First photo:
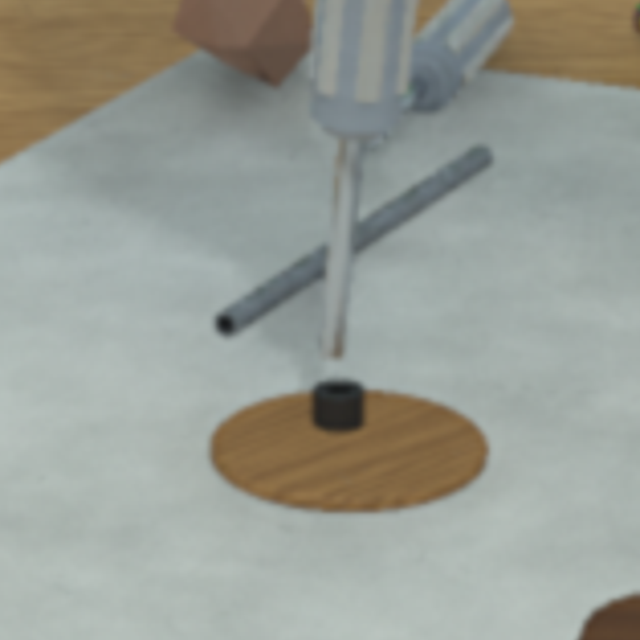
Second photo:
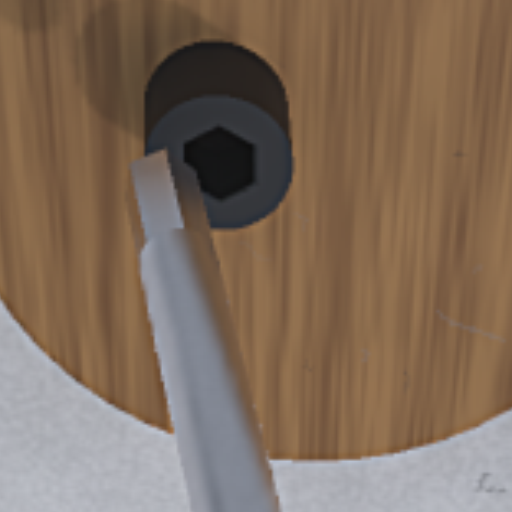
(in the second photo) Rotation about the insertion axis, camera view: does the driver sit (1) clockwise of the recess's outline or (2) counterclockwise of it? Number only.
1
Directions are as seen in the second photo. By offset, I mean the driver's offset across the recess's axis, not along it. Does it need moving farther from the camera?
Yes.
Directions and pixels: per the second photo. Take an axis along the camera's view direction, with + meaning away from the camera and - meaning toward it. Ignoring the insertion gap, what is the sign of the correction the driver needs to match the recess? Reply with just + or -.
+
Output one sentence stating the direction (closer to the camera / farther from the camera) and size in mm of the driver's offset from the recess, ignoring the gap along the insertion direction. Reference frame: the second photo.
The driver is 2 mm closer to the camera.
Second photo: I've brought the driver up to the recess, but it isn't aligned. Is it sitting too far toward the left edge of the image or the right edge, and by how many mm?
The left edge, 4 mm
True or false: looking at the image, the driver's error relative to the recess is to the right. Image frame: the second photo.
False
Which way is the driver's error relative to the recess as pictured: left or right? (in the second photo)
Left
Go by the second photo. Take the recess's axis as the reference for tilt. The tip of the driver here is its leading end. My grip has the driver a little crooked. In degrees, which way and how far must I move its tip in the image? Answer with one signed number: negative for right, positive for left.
-7°
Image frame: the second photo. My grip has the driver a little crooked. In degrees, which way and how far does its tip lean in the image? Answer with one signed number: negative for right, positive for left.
7°
